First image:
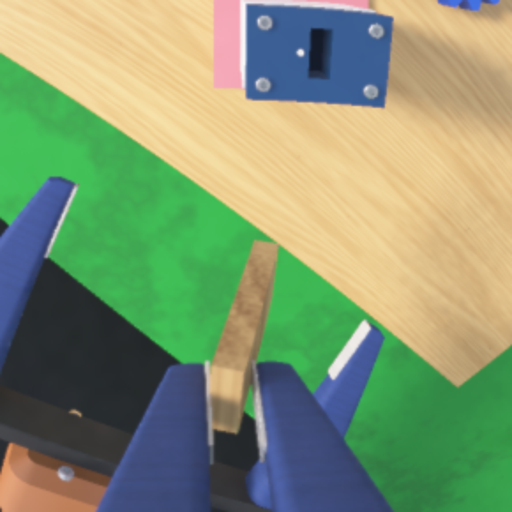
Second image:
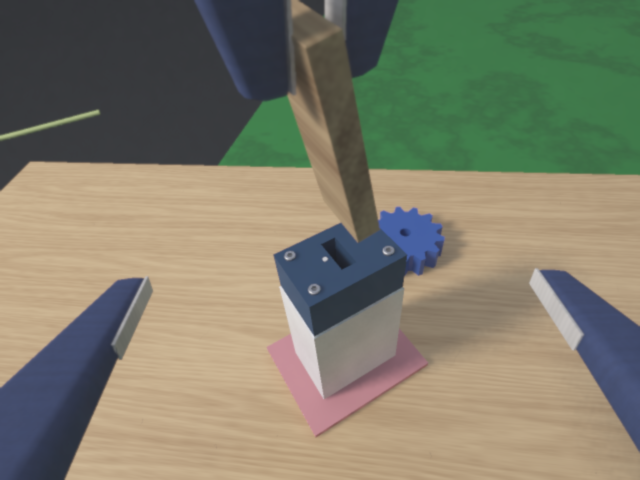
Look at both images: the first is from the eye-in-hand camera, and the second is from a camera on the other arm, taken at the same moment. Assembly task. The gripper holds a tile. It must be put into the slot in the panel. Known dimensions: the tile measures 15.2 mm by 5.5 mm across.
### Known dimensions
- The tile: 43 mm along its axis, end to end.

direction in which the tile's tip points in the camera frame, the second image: [0.23, 0.57, 0.79]
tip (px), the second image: (350, 215)

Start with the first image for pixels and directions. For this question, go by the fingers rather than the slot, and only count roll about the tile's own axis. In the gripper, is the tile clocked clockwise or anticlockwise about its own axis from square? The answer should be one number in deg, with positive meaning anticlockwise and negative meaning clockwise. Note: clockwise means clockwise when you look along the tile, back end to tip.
-2

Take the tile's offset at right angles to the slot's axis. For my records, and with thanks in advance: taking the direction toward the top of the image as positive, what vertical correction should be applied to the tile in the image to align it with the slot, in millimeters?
+42.3 mm

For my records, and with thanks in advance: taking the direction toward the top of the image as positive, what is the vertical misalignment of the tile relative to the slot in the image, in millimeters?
-42.3 mm
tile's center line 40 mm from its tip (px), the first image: (229, 388)
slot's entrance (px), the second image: (338, 253)
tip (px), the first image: (263, 270)
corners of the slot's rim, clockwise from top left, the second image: (320, 244), (334, 237), (356, 262), (341, 269)
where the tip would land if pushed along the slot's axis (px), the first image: (254, 171)
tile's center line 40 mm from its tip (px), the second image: (303, 42)
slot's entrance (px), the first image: (320, 53)
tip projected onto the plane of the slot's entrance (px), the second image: (353, 355)

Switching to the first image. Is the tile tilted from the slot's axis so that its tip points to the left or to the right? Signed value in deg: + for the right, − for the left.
11

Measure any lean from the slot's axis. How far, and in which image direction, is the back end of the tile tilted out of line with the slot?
11° to the left
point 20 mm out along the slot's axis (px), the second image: (336, 219)

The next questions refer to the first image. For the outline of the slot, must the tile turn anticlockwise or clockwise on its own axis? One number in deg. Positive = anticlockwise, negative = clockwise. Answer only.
2

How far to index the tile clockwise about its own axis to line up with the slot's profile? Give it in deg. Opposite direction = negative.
-2
